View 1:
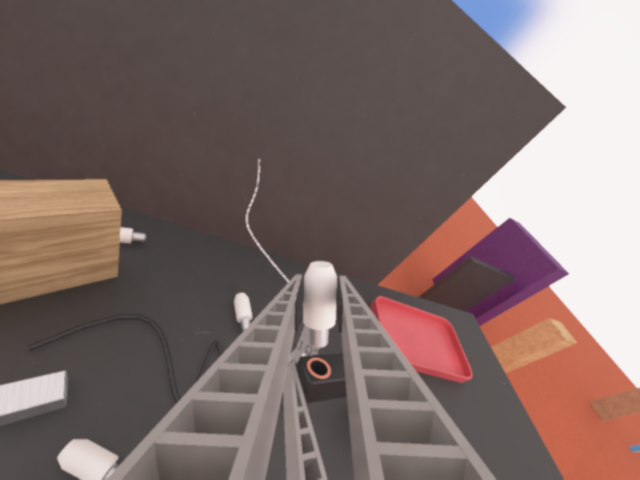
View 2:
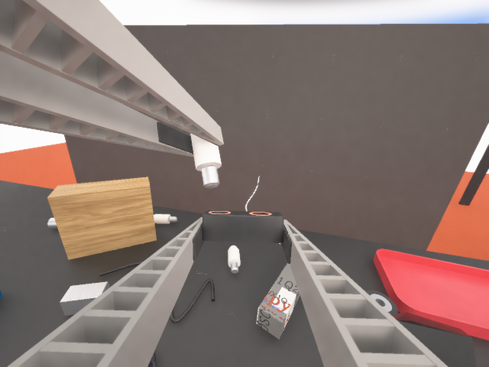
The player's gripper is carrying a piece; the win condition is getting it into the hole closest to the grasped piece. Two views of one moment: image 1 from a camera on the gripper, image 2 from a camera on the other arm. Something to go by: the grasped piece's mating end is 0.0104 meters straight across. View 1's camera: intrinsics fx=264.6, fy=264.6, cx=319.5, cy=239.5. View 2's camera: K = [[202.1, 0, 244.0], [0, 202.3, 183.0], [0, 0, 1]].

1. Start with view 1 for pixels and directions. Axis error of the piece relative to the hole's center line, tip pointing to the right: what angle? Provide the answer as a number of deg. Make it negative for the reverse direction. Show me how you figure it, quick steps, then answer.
Tip at (318, 344)
30 mm back along its center line: (320, 293)
If it were straight, that would be at (337, 299)
The difference has a component of 18.2 px to the left
At about 1.92 px/mm, that's 18.2 / 1.92 = 9.5 mm
Its rear end leans asin(9.5 / 30) = 18° that way, so its tip points to the right
Answer: 18
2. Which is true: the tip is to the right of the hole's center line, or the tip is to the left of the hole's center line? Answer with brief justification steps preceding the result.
Tip at (318, 344), hole at (319, 367)
Gap along the axis ≈ 16.4 mm
Pushed straight in, it lands at (309, 366)
Its miss has a component of 9.8 px to the left
Scale that way ≈ 1.76 px/mm
Offset = 9.8 / 1.76 = 5.6 mm
Answer: left
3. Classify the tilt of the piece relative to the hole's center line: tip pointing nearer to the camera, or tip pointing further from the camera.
nearer
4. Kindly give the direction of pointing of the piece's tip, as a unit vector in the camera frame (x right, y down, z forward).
[-0.03, 0.98, 0.22]
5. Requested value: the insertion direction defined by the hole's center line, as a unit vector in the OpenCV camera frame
[-0.33, 0.89, 0.31]
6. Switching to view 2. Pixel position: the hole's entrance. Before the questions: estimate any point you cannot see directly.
(219, 212)
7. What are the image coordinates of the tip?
(212, 186)
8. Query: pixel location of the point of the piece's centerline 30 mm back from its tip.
(205, 145)
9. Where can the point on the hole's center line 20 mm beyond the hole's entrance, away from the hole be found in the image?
(220, 181)
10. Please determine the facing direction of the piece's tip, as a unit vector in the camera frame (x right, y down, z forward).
[0.20, 0.95, -0.23]
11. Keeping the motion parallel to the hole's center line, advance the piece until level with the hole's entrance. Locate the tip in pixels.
(211, 211)
